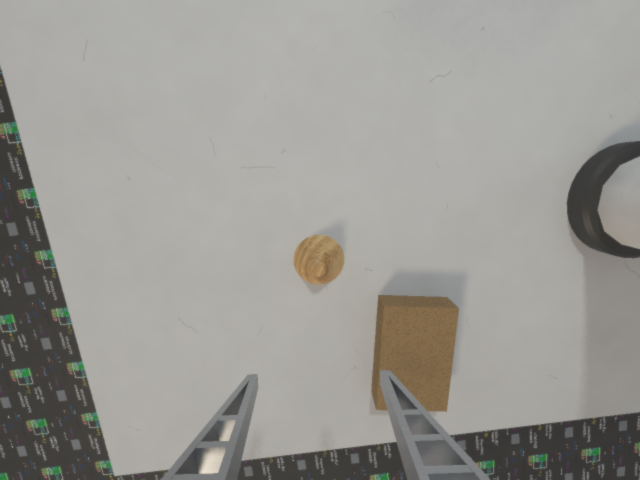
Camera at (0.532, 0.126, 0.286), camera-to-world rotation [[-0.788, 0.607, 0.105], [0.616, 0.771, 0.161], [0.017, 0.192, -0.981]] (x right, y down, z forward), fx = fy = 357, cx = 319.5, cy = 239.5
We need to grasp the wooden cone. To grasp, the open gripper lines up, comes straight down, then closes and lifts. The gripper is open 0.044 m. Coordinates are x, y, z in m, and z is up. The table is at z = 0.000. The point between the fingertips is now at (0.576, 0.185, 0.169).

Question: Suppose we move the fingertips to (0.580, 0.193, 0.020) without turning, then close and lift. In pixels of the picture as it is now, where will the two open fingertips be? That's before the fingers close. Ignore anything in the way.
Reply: (289, 280) and (346, 278)

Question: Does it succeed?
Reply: No.

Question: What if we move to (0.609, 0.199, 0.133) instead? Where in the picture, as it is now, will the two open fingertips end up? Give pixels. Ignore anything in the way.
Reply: (234, 396) and (327, 394)

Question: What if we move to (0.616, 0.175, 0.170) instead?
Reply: (154, 425) and (275, 421)

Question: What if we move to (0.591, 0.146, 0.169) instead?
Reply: (152, 326) and (280, 322)

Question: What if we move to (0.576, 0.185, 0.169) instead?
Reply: (257, 381) and (379, 377)
